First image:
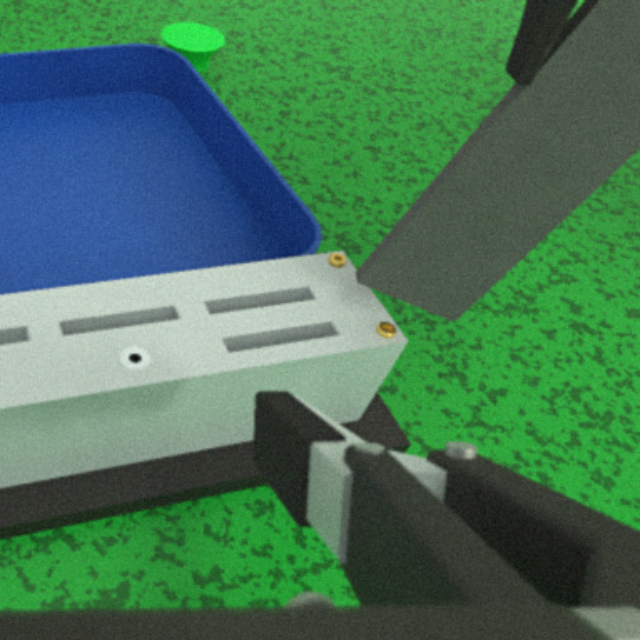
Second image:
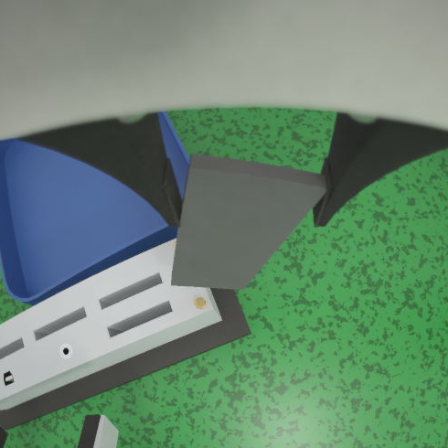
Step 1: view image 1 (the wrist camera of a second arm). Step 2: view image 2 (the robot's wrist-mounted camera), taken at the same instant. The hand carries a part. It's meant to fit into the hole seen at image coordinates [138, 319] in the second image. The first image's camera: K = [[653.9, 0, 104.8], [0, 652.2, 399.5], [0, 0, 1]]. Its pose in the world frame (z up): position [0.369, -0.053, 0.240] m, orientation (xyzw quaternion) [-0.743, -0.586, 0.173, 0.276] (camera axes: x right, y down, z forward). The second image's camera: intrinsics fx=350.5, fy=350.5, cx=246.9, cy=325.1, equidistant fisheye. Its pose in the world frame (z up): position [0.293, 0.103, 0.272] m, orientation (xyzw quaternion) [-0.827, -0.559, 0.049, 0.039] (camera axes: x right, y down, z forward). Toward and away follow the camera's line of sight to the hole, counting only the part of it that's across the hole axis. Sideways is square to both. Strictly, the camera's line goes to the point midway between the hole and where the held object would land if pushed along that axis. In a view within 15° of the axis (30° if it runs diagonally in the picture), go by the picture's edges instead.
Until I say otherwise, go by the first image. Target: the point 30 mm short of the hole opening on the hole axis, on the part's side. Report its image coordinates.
(310, 264)
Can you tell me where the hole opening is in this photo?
(281, 335)
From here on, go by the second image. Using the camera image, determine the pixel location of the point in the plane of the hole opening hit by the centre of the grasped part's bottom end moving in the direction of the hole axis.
(209, 286)
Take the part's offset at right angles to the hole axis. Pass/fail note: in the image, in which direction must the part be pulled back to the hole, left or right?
Left
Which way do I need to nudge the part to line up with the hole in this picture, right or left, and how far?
Left, 39.8 mm
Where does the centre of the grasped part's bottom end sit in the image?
(207, 282)
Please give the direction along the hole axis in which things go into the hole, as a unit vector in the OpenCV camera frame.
[0.04, 0.12, 0.99]
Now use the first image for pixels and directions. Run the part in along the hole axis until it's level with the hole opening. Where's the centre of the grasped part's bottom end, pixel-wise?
(395, 313)
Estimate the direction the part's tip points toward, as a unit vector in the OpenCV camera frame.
[-0.35, 0.60, 0.71]
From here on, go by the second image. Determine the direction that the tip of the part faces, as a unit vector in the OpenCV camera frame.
[-0.25, 0.19, 0.95]
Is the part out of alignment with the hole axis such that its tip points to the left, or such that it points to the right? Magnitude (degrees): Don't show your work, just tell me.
Left, 16.5 degrees
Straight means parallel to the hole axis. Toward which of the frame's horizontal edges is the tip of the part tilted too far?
Toward the bottom edge
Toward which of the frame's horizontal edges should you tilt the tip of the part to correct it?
Toward the top edge
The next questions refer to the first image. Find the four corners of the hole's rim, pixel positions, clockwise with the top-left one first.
(221, 336), (331, 320), (340, 333), (229, 351)
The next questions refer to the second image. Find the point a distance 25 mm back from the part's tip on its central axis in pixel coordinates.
(215, 266)
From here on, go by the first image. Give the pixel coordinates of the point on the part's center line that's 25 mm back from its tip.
(460, 239)
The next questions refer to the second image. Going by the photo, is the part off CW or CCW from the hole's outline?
It's off 21.9° CW.
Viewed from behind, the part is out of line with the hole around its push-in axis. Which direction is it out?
Clockwise
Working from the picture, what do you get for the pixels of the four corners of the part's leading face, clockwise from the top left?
(171, 275), (243, 280), (243, 290), (170, 285)
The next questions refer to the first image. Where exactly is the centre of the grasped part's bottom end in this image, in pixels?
(404, 298)
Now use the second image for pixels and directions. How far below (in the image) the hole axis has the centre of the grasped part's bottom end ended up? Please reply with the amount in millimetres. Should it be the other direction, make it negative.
-17.7
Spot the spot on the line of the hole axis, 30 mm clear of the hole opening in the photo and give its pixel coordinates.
(117, 310)
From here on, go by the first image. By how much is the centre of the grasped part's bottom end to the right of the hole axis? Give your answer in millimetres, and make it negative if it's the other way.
+29.8
